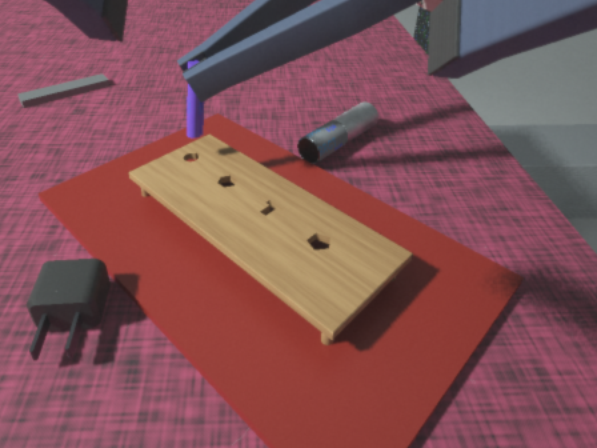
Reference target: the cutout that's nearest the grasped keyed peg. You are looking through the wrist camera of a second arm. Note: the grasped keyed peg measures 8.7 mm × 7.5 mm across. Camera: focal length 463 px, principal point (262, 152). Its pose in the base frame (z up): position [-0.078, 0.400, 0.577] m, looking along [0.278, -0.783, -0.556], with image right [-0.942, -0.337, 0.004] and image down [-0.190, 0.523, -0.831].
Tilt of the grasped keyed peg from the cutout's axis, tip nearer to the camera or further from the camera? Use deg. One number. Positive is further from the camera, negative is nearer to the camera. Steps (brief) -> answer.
Tip at (193, 135)
30 mm back along its center line: (195, 82)
If it were straight, that would be at (189, 85)
The difference has a component of 2.7 px further from the camera
At about 0.84 px/mm, that's 2.7 / 0.84 = 3.2 mm
Its back end leans asin(3.2 / 30) = 6° that way, so its tip points nearer to the camera
=> -6
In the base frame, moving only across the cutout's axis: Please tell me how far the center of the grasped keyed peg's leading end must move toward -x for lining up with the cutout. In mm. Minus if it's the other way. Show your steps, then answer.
Move to the right ≈ -2.7 mm, along [-0.87, -0.50, 0.00]
Move further from the camera ≈ -0.5 mm, along [0.50, -0.87, 0.00]
x: -2.7 × -0.87 + -0.5 × 0.5 = 2.1 mm
=> -2.1
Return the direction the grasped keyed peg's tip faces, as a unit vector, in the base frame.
[0.04, 0.14, -0.99]
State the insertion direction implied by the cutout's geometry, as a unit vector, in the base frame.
[0.00, 0.00, -1.00]
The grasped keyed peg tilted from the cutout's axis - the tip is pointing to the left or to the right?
Left
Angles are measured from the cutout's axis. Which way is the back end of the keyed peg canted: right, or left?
It's canted right.
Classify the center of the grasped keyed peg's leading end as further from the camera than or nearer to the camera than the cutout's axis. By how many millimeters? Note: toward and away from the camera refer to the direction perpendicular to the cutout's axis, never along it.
Further, 0.5 mm
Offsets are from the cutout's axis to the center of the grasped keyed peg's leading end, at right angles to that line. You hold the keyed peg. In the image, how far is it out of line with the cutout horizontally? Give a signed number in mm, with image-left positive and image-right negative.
-2.7 mm
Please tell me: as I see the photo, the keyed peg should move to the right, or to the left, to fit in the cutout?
To the left
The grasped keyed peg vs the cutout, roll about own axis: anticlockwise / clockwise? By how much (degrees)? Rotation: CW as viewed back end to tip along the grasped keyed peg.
Hard to tell from this view: probably between 33° clockwise and 3° anticlockwise. A closer look or another angle would help.
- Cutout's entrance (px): (191, 157)
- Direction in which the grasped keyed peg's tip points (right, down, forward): [-0.09, 0.89, 0.45]
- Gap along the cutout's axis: 14.1 mm
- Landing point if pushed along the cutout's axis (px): (195, 156)
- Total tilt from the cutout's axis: 9°
